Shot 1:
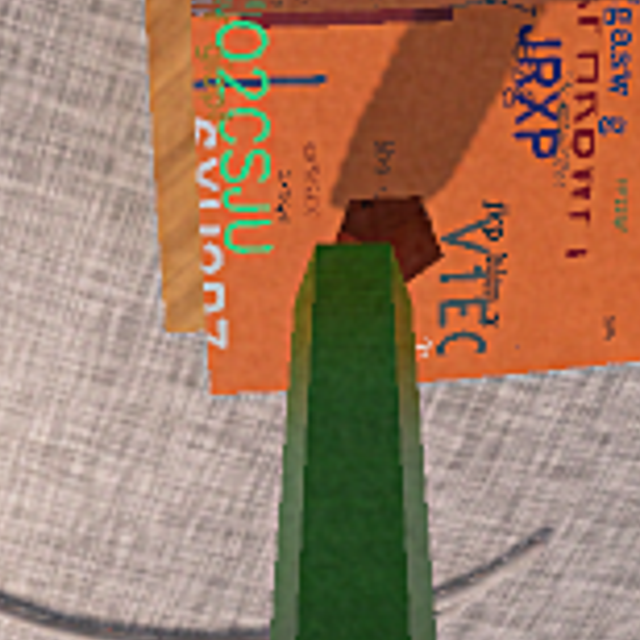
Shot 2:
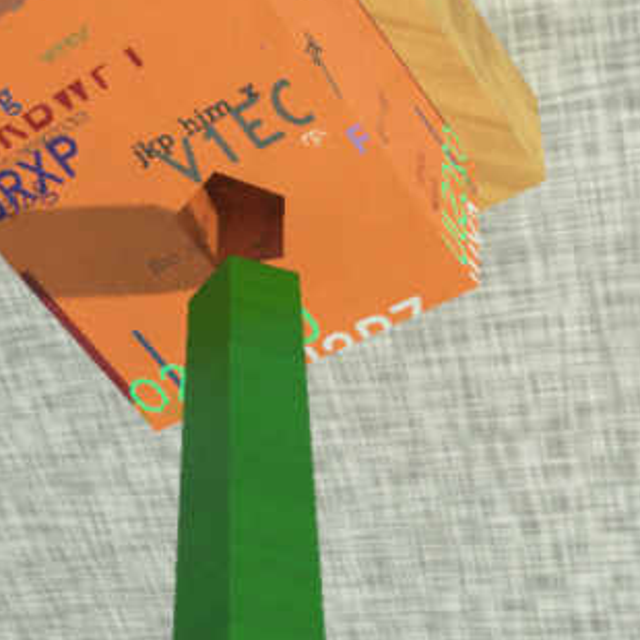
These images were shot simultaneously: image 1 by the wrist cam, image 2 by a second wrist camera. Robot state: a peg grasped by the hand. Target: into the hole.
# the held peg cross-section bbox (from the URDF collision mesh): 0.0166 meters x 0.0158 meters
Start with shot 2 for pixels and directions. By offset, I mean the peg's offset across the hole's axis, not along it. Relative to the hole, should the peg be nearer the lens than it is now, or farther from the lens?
Nearer
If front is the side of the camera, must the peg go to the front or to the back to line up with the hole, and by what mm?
To the front, 4.0 mm.
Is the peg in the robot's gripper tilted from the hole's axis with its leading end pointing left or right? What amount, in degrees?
9° left
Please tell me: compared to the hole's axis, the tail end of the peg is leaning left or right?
Right
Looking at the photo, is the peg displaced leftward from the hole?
No
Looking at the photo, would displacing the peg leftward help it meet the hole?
Yes
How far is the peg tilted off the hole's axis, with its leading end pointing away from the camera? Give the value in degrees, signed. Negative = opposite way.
0
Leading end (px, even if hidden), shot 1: (353, 281)
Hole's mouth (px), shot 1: (385, 243)
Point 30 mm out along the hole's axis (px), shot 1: (419, 343)
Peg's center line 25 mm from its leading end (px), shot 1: (353, 390)
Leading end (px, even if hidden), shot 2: (248, 295)
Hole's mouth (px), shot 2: (233, 223)
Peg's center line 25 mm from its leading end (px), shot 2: (250, 418)
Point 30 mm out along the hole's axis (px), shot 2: (199, 347)
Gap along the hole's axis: 11.2 mm
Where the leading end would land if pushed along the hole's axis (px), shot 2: (259, 252)
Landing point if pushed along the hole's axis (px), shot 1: (344, 247)
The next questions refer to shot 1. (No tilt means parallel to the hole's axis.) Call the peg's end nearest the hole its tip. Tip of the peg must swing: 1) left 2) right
1
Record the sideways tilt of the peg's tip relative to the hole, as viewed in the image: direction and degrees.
Right, 8°
